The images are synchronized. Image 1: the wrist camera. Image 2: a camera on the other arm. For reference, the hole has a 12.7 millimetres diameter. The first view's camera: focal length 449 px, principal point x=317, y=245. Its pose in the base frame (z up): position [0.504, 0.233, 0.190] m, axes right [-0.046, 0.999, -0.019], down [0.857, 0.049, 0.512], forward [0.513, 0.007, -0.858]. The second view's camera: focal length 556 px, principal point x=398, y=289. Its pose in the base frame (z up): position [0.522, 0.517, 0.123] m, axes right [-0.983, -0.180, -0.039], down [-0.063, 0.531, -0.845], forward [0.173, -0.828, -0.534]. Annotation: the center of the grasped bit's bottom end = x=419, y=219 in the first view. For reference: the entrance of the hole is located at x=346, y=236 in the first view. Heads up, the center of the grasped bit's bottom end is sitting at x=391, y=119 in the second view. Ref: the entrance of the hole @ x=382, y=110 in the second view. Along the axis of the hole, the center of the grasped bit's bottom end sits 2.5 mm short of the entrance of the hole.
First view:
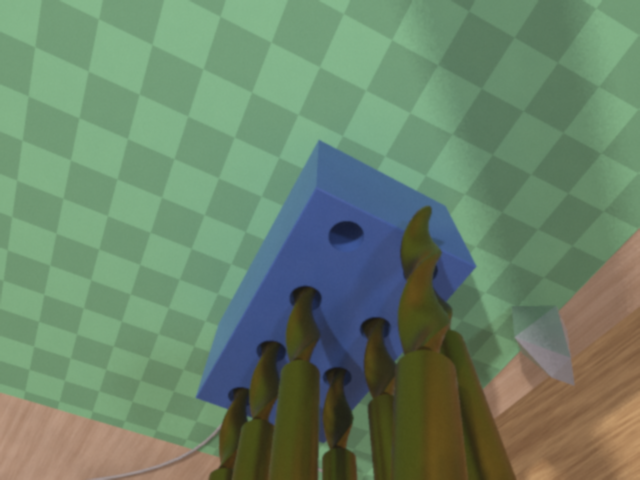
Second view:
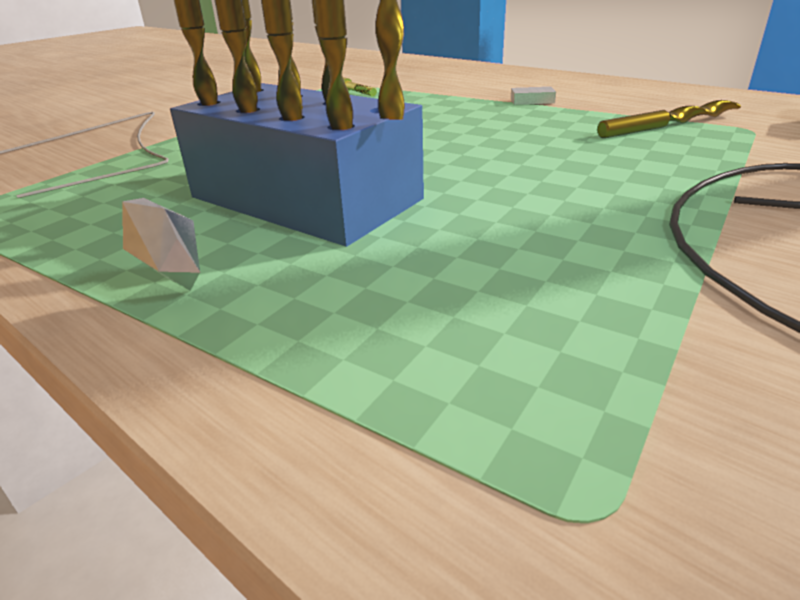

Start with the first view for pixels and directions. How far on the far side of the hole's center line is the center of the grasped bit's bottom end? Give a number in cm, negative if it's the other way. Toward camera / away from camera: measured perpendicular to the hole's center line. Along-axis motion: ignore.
-0.2

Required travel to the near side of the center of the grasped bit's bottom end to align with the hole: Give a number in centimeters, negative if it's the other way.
-0.2

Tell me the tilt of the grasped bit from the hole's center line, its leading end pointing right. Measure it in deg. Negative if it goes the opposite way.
9
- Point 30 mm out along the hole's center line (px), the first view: x=349, y=286
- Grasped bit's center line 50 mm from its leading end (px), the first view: x=423, y=313
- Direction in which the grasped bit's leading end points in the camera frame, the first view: [0.18, -0.51, 0.84]
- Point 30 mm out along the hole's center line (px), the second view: x=379, y=44
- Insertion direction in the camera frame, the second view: [0.04, 0.84, 0.53]
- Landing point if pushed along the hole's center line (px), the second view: x=391, y=124
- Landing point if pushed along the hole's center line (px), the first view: x=418, y=216

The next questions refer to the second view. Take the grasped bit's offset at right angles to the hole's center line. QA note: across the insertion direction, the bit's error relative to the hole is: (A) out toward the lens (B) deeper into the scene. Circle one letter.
A

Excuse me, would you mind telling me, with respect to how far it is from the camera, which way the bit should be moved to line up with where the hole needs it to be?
Farther from the camera

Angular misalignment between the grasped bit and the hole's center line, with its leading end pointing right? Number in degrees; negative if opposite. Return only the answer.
-1
